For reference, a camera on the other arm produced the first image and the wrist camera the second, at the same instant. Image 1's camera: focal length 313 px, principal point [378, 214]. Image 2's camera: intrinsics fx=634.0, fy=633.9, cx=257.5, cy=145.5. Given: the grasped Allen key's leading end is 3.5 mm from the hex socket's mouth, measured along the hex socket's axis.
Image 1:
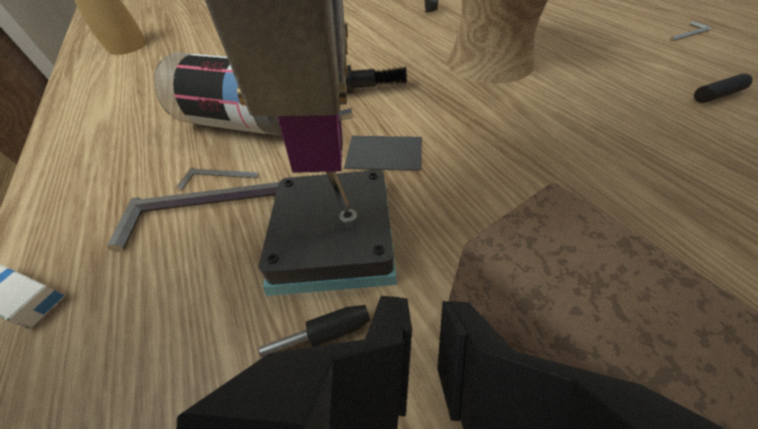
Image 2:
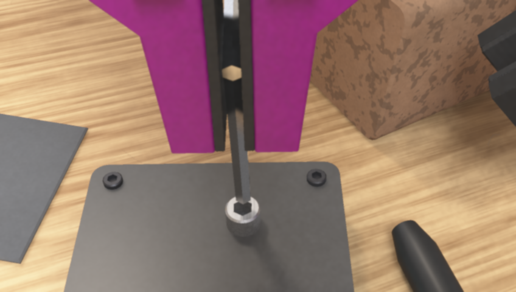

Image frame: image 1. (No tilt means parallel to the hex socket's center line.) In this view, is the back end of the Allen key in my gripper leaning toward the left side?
Yes
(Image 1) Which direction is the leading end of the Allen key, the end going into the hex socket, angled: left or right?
right
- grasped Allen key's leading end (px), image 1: [346, 209]
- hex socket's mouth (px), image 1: [347, 214]
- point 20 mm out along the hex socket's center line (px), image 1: [340, 177]
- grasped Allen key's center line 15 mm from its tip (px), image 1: [335, 182]
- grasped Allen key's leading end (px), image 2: [243, 197]
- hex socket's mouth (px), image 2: [242, 207]
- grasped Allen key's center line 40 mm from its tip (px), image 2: [232, 66]
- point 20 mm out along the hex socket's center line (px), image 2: [238, 141]
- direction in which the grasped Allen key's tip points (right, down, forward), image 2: [0.02, 0.56, 0.83]
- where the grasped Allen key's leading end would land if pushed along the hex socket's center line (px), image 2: [243, 207]
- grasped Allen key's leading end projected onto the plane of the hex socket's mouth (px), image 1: [347, 215]
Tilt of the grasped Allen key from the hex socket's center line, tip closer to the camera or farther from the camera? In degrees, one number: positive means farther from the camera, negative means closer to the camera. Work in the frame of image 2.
9
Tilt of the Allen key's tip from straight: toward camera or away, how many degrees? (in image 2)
Away, 9°
